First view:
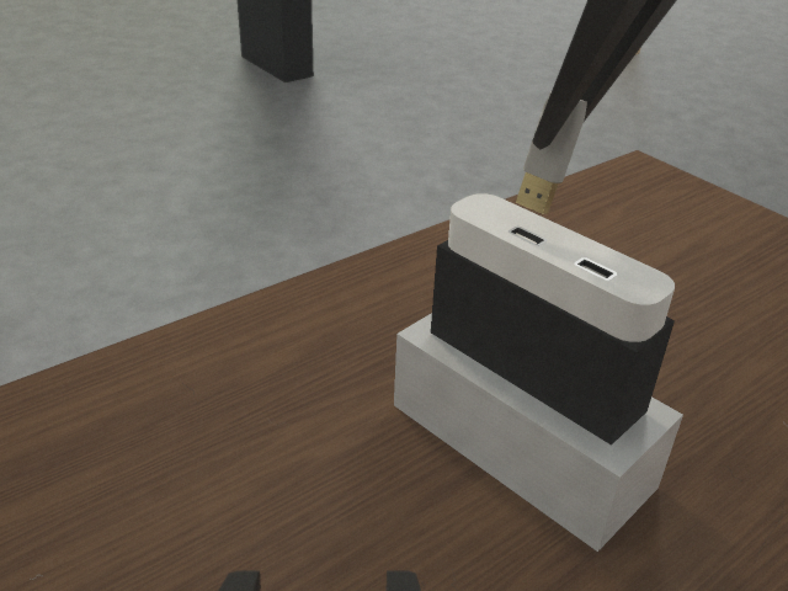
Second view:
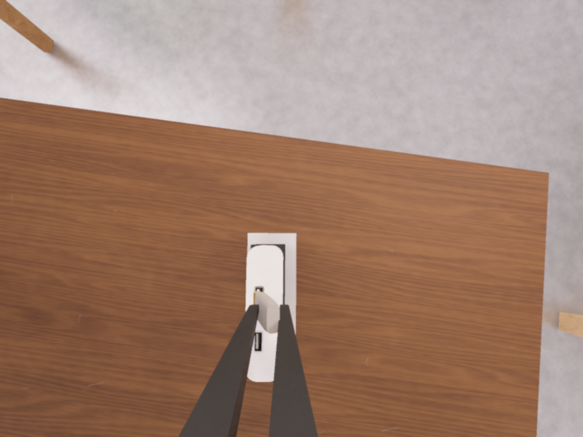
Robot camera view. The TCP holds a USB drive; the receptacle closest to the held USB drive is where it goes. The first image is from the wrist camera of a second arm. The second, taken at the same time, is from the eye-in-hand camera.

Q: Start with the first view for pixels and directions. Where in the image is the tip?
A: (531, 208)

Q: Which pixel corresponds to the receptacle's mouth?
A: (527, 235)

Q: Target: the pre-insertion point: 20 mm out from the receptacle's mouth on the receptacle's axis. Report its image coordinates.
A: (534, 188)

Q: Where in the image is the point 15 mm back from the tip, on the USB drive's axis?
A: (544, 168)

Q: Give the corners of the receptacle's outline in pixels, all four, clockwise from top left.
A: (510, 231), (518, 227), (545, 240), (537, 244)

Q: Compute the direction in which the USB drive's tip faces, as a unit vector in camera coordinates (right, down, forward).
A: [-0.26, 0.90, 0.35]

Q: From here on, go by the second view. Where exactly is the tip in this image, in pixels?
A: (256, 300)

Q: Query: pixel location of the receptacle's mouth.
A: (259, 296)

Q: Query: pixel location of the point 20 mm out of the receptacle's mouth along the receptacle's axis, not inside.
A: (254, 304)

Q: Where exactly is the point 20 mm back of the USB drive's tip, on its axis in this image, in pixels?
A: (263, 308)

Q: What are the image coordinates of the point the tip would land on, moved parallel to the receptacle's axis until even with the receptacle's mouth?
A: (259, 296)

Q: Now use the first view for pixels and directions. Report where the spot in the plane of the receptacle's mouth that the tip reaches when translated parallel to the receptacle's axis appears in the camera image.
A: (527, 235)

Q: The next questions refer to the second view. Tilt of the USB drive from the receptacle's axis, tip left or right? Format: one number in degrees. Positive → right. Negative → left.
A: -19

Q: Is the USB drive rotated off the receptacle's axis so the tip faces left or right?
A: Left

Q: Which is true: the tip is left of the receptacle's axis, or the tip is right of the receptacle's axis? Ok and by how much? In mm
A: 0.0 mm

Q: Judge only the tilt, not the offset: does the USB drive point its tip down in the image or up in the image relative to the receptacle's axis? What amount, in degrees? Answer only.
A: Down, 1 degree

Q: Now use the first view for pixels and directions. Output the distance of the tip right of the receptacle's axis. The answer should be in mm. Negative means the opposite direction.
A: -0.1
